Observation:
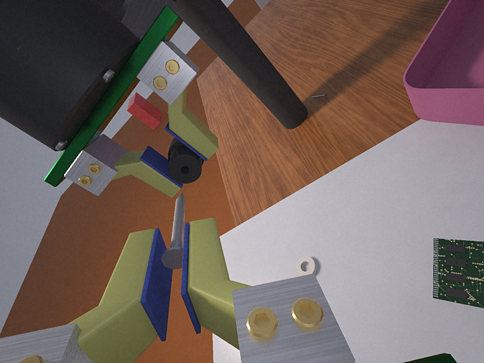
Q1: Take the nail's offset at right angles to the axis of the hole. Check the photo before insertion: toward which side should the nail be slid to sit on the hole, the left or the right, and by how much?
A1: The right, 0.7 mm
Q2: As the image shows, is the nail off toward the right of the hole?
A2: No
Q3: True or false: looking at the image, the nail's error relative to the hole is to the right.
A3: False
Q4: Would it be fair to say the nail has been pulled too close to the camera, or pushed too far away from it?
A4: pulled
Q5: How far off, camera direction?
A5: 2.4 mm too close to the camera.
